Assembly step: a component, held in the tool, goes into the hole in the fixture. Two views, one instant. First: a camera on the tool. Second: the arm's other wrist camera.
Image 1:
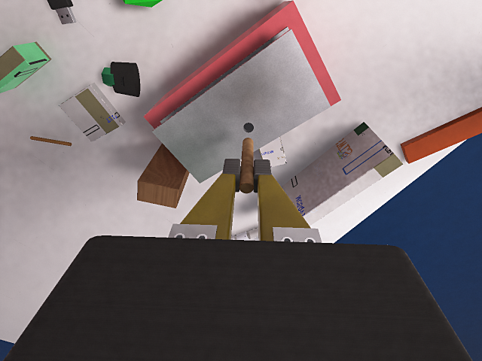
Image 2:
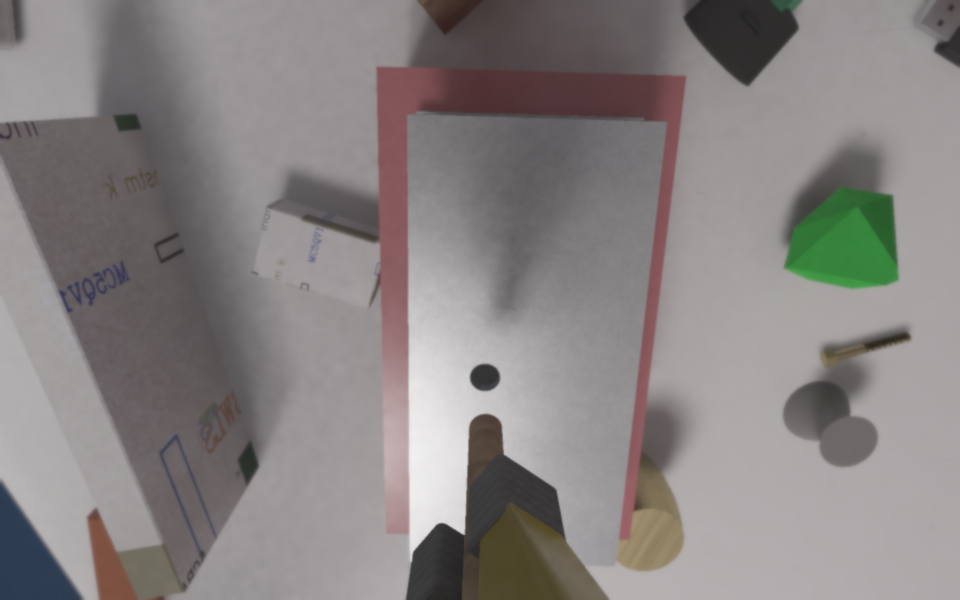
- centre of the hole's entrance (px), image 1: (248, 127)
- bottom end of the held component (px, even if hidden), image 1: (248, 142)
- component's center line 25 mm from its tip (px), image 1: (247, 160)
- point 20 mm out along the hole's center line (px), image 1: (248, 138)
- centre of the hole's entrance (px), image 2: (485, 377)
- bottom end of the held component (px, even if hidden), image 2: (485, 427)
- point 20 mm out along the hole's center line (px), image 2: (485, 415)
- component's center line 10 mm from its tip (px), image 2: (485, 452)
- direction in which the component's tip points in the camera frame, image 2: [0.00, -0.31, 0.95]
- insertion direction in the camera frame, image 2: [0.00, -0.31, 0.95]
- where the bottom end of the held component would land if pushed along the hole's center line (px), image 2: (485, 377)
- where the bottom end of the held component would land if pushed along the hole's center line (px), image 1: (248, 127)
